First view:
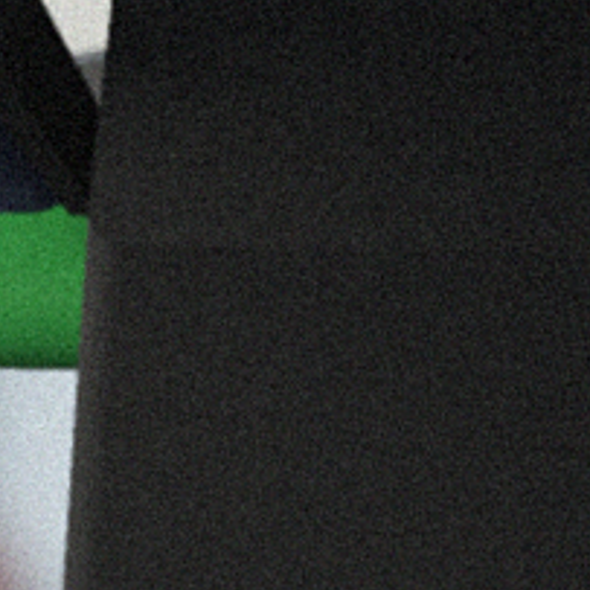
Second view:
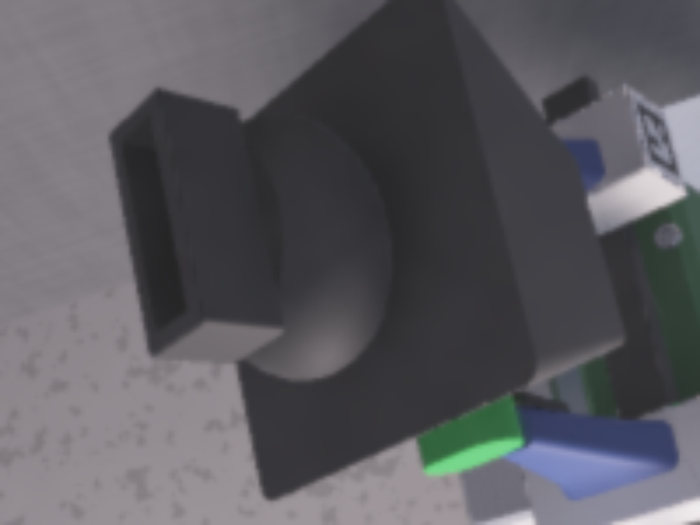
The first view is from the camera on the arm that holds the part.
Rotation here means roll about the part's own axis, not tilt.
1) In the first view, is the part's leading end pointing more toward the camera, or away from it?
away
